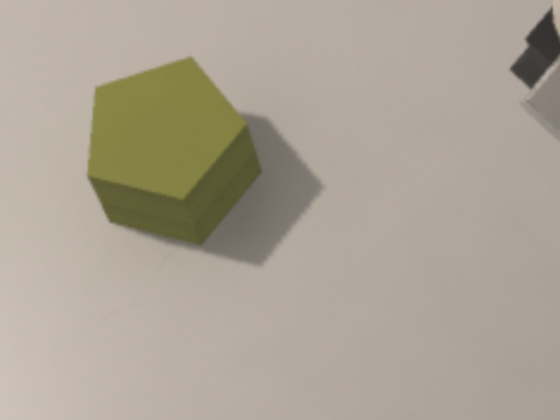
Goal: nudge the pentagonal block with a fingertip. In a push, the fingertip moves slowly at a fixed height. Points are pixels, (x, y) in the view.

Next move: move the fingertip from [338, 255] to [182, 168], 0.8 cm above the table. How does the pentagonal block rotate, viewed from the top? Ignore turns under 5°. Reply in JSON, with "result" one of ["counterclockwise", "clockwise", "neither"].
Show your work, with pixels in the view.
In the view, it goes mostly left.
The center of mass is at [170, 152]. Projected to the push's height, it's at [175, 165].
The push's line passes through the center of mass.
Pushing left, through the center of mass, slides it with almost no turn.
Answer: {"result": "neither"}
